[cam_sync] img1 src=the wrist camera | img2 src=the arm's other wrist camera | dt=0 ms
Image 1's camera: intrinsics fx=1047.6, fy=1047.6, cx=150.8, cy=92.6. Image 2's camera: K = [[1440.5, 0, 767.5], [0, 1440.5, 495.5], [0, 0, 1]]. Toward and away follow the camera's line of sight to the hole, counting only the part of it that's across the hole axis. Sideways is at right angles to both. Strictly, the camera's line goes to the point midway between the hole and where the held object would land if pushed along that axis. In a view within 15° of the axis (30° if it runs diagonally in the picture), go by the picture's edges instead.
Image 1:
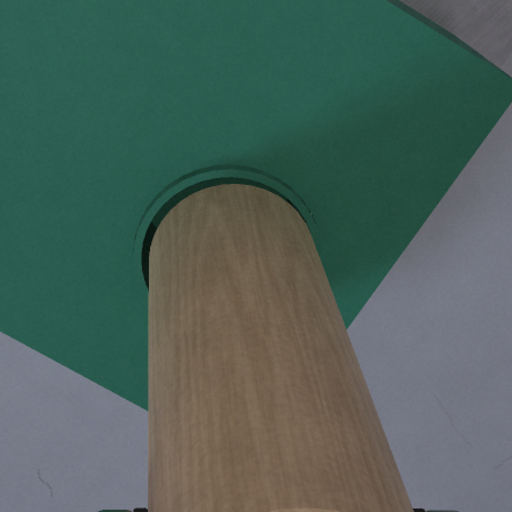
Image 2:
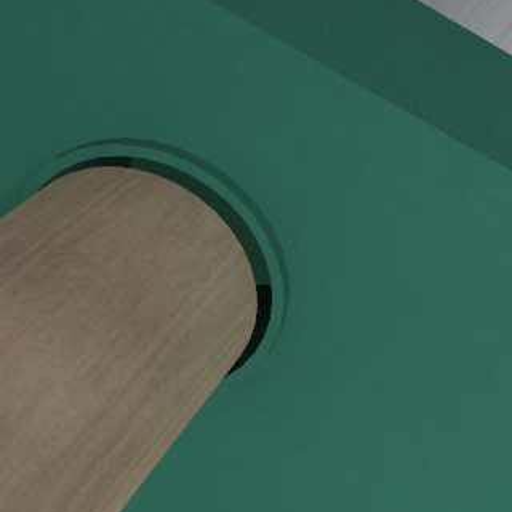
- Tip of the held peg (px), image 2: (136, 283)
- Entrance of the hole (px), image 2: (146, 277)
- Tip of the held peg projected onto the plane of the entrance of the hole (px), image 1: (231, 258)
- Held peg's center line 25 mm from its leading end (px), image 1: (245, 338)
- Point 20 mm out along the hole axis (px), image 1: (237, 316)
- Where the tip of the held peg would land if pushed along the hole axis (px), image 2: (141, 278)
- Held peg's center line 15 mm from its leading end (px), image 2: (80, 337)
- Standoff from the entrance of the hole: 1.5 mm
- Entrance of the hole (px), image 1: (227, 258)

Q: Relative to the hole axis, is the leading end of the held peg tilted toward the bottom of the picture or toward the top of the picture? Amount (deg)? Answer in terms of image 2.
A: 0 degrees

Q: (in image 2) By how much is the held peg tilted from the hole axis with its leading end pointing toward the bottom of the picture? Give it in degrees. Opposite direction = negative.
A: 0
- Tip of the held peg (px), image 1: (232, 262)
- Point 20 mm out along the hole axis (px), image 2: (72, 351)
